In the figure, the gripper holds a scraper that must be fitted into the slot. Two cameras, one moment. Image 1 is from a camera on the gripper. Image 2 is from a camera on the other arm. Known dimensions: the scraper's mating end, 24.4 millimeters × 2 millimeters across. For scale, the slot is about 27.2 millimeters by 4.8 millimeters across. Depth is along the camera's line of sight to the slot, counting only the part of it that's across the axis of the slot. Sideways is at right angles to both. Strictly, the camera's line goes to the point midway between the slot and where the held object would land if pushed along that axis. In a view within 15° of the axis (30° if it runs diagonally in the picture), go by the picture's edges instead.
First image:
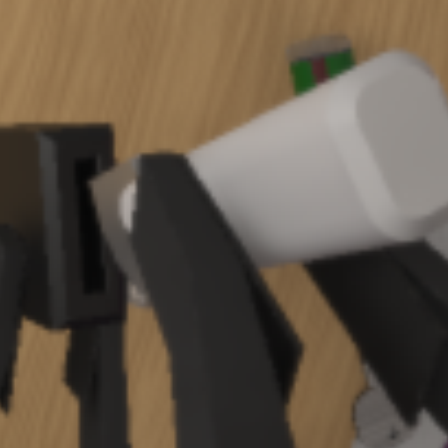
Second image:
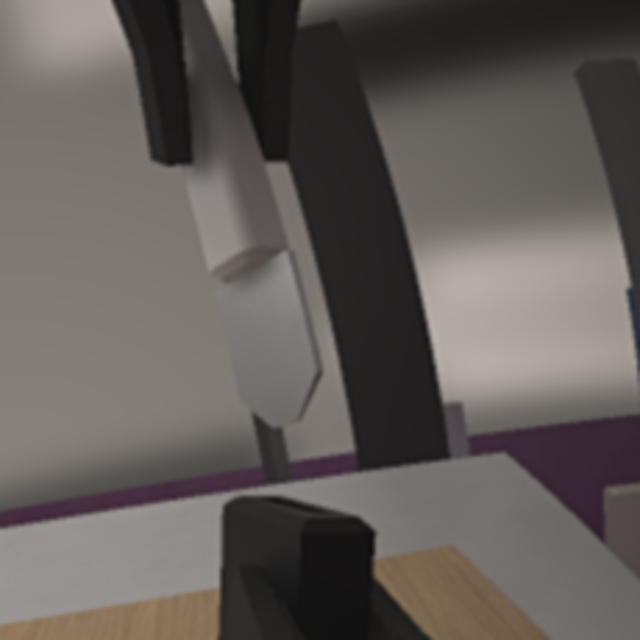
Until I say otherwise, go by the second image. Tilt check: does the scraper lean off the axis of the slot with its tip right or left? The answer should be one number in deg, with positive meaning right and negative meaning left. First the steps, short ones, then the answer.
Tip at [286, 424]
50 mm back along its center line: [234, 204]
If it were straight, that would be at [277, 188]
The difference has a component of 46.1 px left
At about 4.66 px/mm, that's 46.1 / 4.66 = 9.9 mm
Its rear end leans asin(9.9 / 50) = 11° that way, so its tip points right
So: 11
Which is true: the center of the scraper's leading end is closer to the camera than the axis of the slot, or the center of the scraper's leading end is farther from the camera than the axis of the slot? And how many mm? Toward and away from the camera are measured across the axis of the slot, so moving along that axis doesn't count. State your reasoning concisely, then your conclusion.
The second image: tip at [286, 424], slot at [294, 504]
The first image: tip at [111, 244], slot at [91, 226]
Let g be the gap along the axis, d the offset away from the second image's camera, and s the offset to the right in the second image
s ≈ -2.0 mm
In the second image it looks 16.4 mm out along the axis: 0.99 g + 0.11 d = 16.4
In the first image it looks 2.4 mm across the axis (down is positive): -0.99 d + 0.15 s = 2.4
Solving: g = 16.9 mm, d = -2.7 mm
So: Closer, 2.7 mm
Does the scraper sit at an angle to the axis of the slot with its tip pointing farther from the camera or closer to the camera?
Closer
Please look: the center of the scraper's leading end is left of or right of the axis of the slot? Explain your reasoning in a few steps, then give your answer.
Tip at [286, 424], slot at [294, 504]
Gap along the axis ≈ 16.8 mm
Pushed straight in, it lands at [285, 505]
Its miss has a component of 9.2 px left
Scale that way ≈ 4.71 px/mm
Offset = 9.2 / 4.71 = 2.0 mm
So: Left
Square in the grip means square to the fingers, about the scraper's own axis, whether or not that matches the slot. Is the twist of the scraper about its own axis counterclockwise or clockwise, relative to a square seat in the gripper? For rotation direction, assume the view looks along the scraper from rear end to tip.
Counterclockwise
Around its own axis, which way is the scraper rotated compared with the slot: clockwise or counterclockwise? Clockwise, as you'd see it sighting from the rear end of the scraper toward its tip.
Counterclockwise
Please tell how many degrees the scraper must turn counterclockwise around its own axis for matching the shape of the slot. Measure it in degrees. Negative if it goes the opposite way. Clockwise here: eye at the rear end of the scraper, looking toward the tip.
-18
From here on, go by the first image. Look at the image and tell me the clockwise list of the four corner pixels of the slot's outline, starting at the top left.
[75, 160], [97, 158], [106, 291], [84, 294]
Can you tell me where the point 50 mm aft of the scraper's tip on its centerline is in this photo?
[203, 214]
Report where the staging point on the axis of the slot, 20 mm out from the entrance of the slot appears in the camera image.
[132, 235]
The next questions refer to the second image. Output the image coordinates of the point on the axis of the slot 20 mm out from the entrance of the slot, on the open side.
[296, 409]
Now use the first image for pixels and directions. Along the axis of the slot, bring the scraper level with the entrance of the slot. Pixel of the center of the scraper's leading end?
[78, 236]
